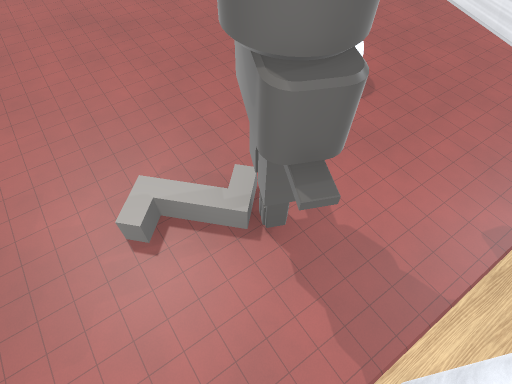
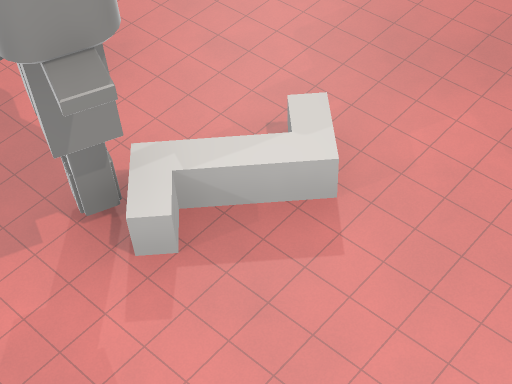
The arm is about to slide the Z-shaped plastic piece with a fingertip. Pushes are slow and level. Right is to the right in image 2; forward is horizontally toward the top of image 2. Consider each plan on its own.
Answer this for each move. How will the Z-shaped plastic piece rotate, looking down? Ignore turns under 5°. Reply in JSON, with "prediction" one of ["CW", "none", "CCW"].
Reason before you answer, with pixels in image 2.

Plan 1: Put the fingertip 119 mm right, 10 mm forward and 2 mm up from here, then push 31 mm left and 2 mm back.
Center of mass: (235, 170)
Path: (388, 166) to (313, 171)
The line of the push goes through the center of mass.
That leaves almost no lever to turn it.
Answer: {"prediction": "none"}

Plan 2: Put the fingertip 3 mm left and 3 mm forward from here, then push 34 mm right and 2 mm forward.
Center of mass: (235, 170)
Path: (91, 191) to (173, 185)
The line of the push goes through the center of mass.
That leaves almost no lever to turn it.
Answer: {"prediction": "none"}
